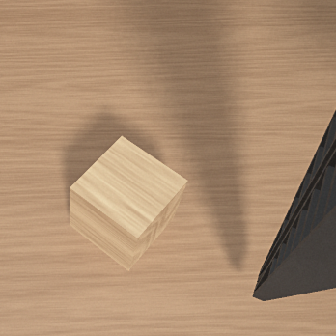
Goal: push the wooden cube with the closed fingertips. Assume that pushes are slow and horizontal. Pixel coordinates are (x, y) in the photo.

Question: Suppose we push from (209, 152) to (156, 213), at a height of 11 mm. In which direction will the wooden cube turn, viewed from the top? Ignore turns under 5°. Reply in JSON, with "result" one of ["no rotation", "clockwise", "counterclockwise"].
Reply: {"result": "clockwise"}
